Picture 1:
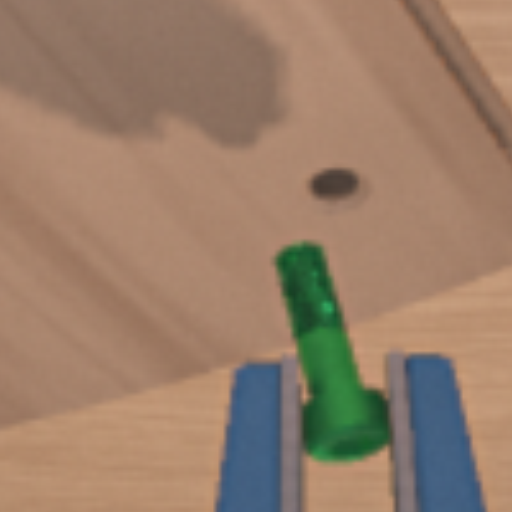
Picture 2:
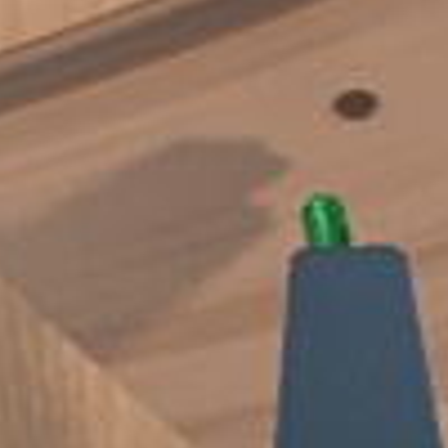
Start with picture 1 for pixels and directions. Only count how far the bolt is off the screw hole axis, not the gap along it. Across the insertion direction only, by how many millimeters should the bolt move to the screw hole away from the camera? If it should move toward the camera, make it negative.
+5 mm
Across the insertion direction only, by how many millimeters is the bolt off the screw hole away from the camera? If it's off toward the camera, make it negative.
-5 mm
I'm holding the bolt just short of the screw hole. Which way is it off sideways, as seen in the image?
Left.
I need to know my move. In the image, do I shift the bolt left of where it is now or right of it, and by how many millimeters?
Right of it, 4 mm
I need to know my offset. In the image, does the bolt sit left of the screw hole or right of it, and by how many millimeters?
Left of it, 4 mm
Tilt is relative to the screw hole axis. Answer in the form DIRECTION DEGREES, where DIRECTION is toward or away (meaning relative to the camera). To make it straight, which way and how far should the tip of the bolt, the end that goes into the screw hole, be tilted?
away 5
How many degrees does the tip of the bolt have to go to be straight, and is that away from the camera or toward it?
5°, away from the camera
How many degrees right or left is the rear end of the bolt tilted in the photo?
8° right.
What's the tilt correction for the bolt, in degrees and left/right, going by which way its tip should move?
8° right
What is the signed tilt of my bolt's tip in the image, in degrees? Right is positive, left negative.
-8°
